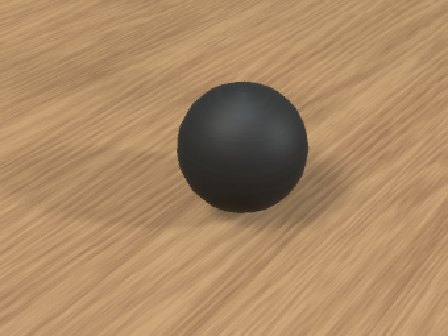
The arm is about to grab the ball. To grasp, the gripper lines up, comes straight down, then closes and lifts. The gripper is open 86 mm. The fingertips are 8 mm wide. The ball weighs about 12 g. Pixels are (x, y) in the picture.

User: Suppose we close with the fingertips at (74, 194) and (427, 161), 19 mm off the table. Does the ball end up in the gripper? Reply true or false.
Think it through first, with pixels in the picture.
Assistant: Way in: clear.
The fingers overlap it by 9 mm from their tips.
They only catch its edge, so the first finger pushes it aside.
Answer: false
